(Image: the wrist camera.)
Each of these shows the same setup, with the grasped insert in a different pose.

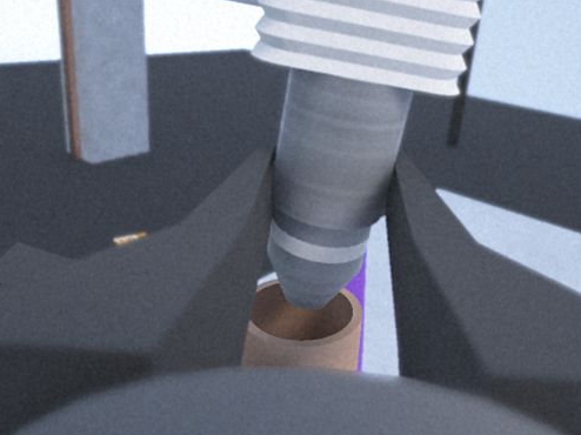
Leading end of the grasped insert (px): [306, 295]

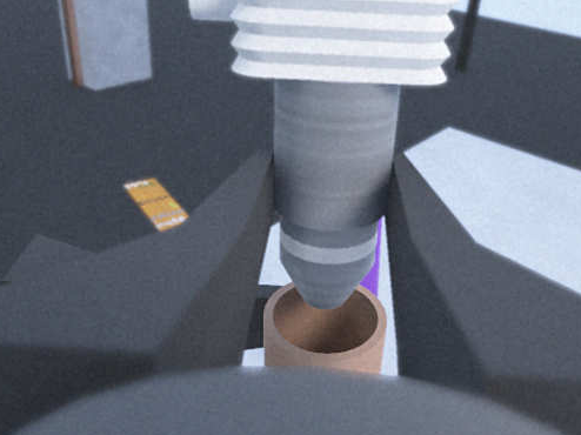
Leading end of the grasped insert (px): [324, 295]

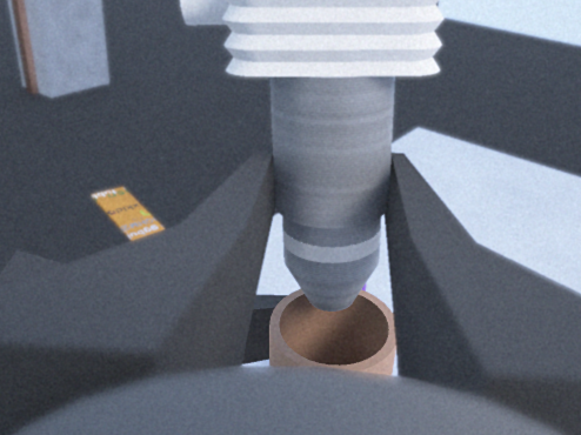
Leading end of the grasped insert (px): [331, 298]

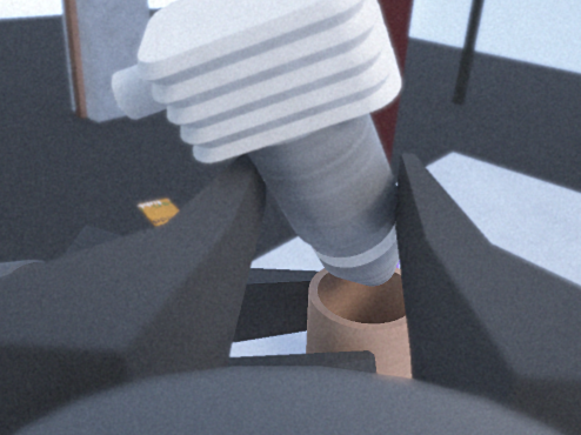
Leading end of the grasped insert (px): [375, 268]

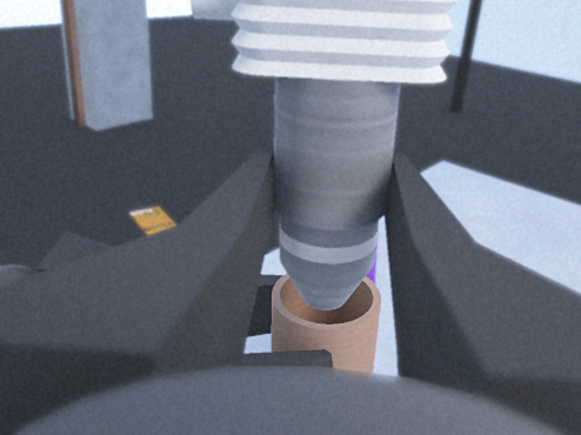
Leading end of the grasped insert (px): [324, 296]

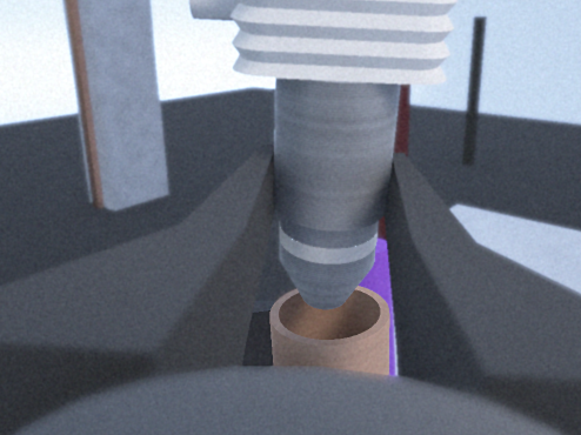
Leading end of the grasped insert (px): [324, 295]

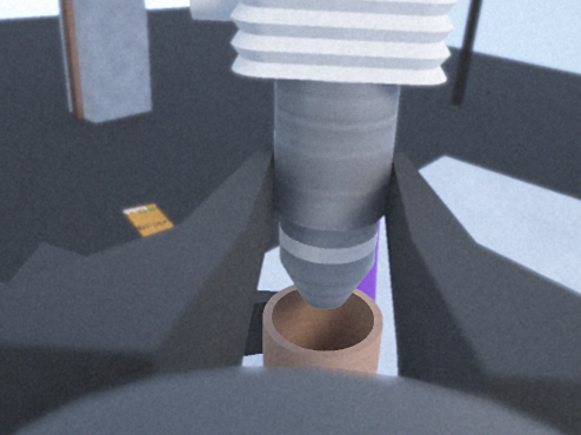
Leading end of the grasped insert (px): [324, 295]
